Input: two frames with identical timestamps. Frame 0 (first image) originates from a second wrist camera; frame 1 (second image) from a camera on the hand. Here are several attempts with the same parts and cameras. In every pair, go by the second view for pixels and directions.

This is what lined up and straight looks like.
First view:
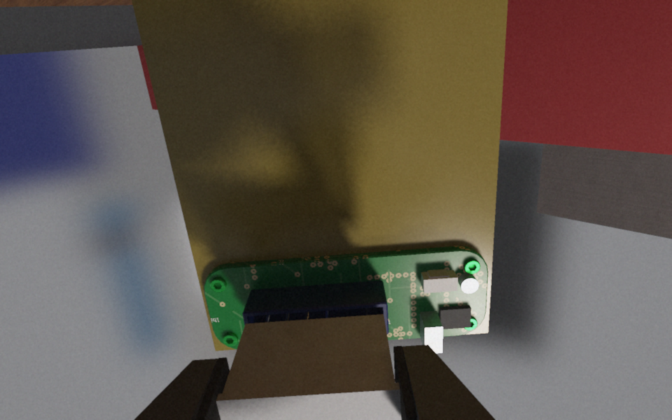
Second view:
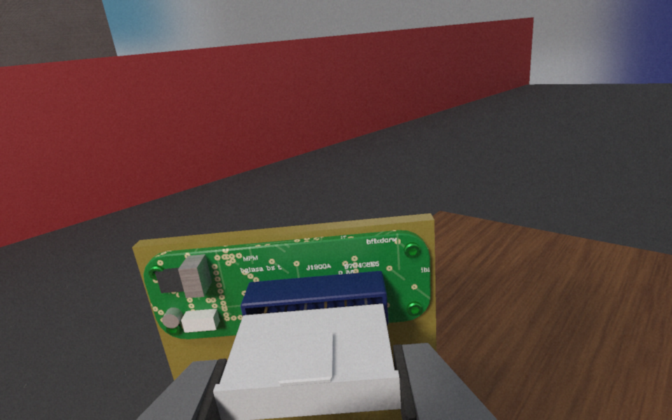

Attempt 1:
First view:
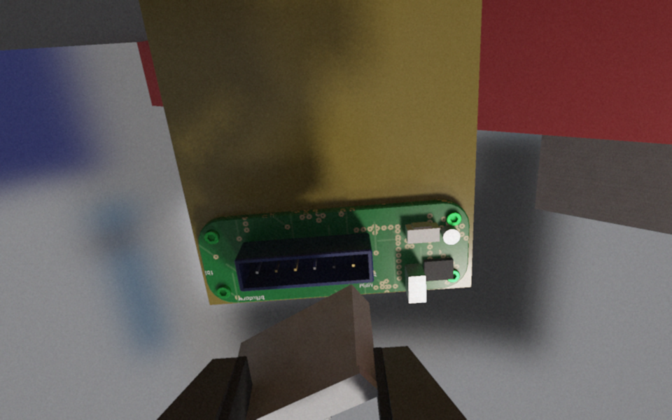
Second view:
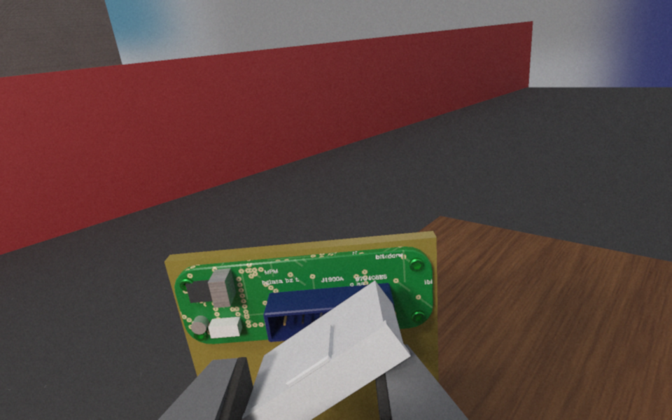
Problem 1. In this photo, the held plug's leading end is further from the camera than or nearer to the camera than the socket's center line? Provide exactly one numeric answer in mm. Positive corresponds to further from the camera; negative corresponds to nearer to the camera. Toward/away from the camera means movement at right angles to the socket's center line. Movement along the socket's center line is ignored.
-8.4
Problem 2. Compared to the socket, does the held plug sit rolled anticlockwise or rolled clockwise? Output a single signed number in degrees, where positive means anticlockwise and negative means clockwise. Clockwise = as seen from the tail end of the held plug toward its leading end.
30
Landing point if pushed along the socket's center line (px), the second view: (328, 301)
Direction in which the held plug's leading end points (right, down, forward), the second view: [0.02, -0.19, 0.98]

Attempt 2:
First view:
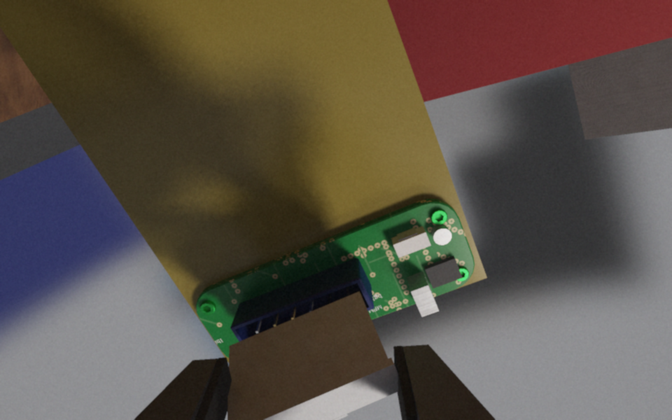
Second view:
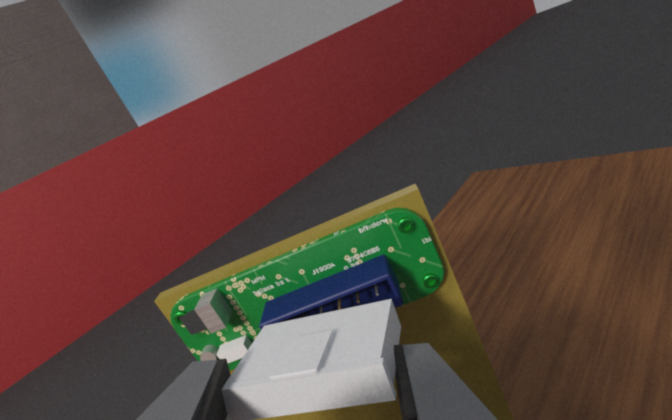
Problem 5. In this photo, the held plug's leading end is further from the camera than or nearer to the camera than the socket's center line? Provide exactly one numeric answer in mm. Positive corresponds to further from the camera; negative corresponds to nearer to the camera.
0.0
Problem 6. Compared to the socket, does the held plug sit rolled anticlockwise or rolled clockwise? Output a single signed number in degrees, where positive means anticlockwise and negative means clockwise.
-4
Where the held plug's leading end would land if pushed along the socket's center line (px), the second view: (330, 315)
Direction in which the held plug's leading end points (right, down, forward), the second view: [0.22, -0.30, 0.93]
